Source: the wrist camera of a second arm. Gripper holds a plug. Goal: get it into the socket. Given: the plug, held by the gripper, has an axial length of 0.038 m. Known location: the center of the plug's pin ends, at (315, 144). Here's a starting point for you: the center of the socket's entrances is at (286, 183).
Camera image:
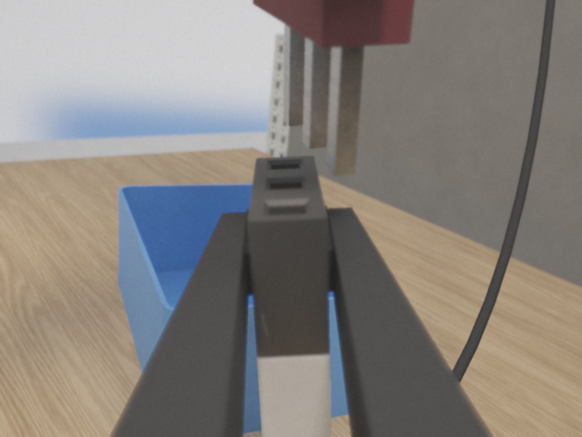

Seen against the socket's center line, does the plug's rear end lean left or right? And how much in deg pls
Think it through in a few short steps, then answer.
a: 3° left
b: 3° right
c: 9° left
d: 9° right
Leading end at (315, 144)
20 mm back along its center line: (319, 28)
If it were straight, that would be at (312, 26)
The difference has a component of 6.6 px right
At about 6.11 px/mm, that's 6.6 / 6.11 = 1.1 mm
Its rear end leans asin(1.1 / 20) = 3° that way, so its leading end points left
Answer: b
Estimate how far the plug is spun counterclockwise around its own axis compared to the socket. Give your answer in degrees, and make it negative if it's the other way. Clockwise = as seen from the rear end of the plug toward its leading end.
16
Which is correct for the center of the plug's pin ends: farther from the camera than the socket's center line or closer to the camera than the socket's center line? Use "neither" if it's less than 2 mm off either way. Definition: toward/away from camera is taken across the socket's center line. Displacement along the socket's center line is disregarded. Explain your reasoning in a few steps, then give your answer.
Leading end at (315, 144), socket at (286, 183)
Gap along the axis ≈ 4.2 mm
Pushed straight in, it lands at (316, 167)
Its miss has a component of 14.8 px farther from the camera
Scale that way ≈ 1.61 px/mm
Offset = 14.8 / 1.61 = 9.2 mm
Answer: farther
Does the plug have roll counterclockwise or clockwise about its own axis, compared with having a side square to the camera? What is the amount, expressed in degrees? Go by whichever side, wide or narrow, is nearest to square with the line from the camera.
counterclockwise, 20°
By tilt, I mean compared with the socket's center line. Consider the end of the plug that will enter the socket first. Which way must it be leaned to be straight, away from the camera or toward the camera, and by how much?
Toward the camera, 8°
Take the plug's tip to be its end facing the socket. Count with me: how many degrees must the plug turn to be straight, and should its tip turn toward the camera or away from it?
8 degrees, toward the camera.
